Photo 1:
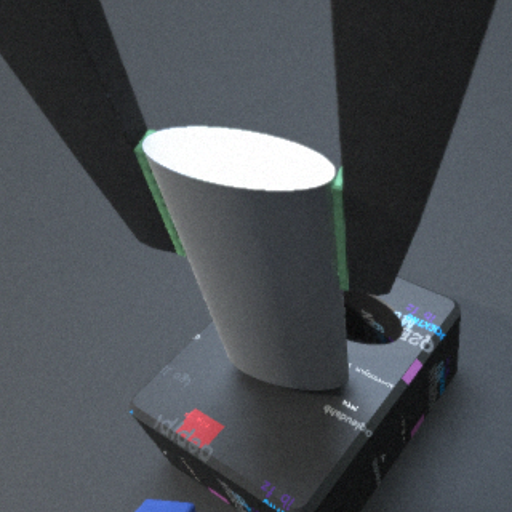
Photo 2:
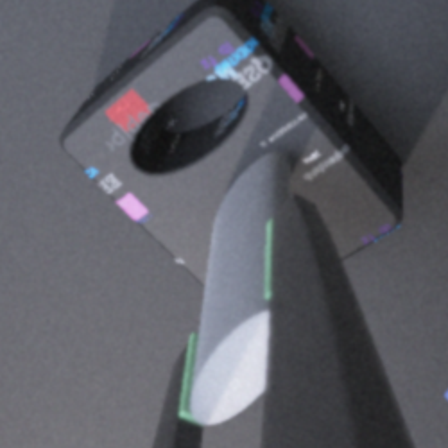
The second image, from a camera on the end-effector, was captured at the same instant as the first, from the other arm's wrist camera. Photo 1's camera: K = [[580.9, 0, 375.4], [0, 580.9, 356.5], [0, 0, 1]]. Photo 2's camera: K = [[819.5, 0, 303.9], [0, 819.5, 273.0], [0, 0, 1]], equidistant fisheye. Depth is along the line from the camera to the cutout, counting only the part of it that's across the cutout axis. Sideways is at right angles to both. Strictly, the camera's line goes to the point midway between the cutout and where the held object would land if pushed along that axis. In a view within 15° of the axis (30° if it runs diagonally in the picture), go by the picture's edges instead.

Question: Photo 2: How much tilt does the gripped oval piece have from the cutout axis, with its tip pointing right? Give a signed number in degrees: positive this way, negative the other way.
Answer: -5
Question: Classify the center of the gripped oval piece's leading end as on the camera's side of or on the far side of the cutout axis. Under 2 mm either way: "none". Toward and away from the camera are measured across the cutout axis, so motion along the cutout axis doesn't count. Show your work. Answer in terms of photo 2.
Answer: Photo 2: tip at x=250, y=202, cutout at x=186, y=128
Photo 1: tip at x=287, y=364, cutout at x=344, y=309
Let g be the gap along the axis, d the offset away from photo 2's camera, and s the offset to the right in photo 2
s ≈ 18.2 mm
In photo 2 it looks 8.5 mm out along the axis: 0.5 g + 0.86 d - 0.09 s = 8.5
In photo 1 it looks -9.6 mm out along the axis: 0.67 g + 0.17 d - 0.72 s = -9.6
Solving: g = 2.6 mm, d = 10.3 mm
Final answer: far side
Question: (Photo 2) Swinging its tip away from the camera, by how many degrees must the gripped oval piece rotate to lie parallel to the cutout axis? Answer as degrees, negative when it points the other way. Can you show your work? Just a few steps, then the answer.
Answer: Tip at x=250, y=202
50 mm back along its center line: x=240, y=350
If it were straight, that would be at x=207, y=360
The difference has a component of 18.8 px towards the camera
At about 4.36 px/mm, that's 18.8 / 4.36 = 4.3 mm
Its back end leans asin(4.3 / 50) = 5° that way, so its tip points away from the camera
Final answer: -5
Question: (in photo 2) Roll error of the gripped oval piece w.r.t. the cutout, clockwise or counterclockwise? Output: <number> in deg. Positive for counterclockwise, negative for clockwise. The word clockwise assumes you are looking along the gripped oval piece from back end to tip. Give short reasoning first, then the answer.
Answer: Across its tip, its midline runs from x=228, y=191 to x=271, y=213
Matched to the cutout, that would run from x=234, y=185 to x=266, y=218
So it's rolled about 19° counterclockwise
Final answer: +19
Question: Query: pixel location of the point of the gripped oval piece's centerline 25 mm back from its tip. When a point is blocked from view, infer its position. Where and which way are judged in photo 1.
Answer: x=270, y=293
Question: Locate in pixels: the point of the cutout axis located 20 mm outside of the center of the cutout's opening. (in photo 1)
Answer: x=332, y=246
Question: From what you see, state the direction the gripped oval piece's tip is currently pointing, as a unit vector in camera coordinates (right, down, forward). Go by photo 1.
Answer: [0.00, 0.52, 0.85]
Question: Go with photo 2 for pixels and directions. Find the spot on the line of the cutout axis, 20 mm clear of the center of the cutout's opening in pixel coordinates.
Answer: x=164, y=176
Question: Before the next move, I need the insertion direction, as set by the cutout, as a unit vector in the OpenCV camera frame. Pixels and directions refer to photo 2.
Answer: [0.09, -0.60, 0.80]
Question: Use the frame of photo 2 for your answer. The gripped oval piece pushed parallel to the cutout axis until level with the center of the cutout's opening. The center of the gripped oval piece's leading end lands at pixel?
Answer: x=252, y=196
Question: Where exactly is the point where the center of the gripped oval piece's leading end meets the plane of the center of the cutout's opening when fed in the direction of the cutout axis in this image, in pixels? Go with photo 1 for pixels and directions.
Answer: x=290, y=371
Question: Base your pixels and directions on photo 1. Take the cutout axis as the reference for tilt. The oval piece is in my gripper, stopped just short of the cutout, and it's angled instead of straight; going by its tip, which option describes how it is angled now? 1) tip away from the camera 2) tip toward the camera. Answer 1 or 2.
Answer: 1
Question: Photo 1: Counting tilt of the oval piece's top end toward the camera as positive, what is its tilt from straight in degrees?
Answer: 6°
